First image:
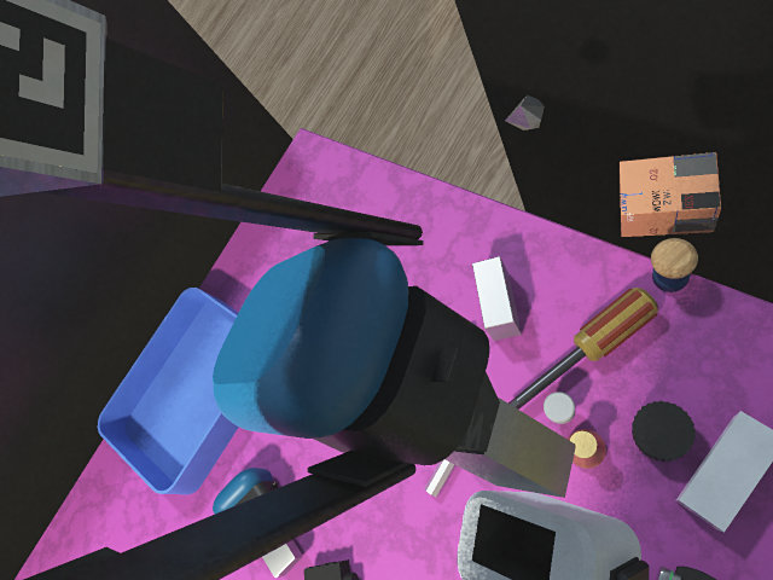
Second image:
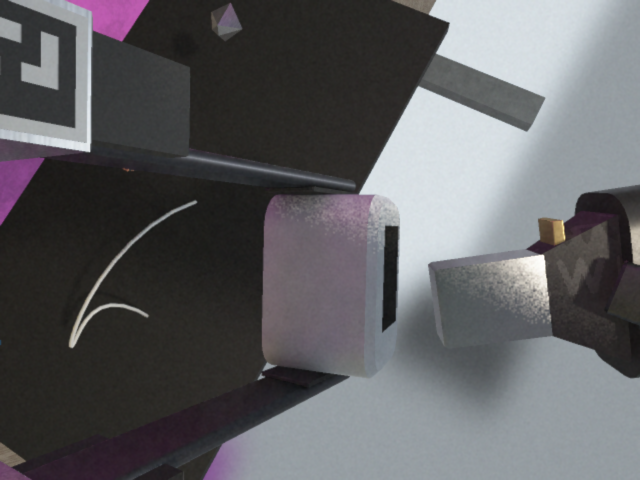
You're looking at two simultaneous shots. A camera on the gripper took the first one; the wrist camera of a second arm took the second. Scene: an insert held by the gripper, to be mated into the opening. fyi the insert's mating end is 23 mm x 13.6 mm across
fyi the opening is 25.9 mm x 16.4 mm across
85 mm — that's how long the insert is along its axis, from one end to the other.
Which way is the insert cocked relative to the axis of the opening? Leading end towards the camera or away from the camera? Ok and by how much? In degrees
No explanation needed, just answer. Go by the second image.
14° towards
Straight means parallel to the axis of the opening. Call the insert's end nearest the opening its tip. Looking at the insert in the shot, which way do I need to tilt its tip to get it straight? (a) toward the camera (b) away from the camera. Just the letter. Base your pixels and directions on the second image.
b
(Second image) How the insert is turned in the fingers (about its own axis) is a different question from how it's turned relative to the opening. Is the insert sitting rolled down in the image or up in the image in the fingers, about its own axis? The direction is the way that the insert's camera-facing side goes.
down
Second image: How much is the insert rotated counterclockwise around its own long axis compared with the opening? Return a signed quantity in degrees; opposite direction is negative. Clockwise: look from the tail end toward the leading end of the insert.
6
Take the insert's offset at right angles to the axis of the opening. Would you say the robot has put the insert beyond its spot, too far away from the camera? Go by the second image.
Yes
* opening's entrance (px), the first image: [511, 547]
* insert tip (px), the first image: [536, 467]
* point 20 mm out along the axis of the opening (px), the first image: [465, 549]
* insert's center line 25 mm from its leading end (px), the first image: [471, 431]
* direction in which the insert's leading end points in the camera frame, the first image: [0.76, 0.49, 0.43]
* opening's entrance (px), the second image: [390, 276]
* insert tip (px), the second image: [435, 304]
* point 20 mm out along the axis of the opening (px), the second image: [472, 281]
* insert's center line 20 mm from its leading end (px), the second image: [504, 295]
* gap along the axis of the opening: 8.6 mm
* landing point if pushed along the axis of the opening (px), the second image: [406, 301]
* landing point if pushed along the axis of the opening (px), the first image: [554, 468]
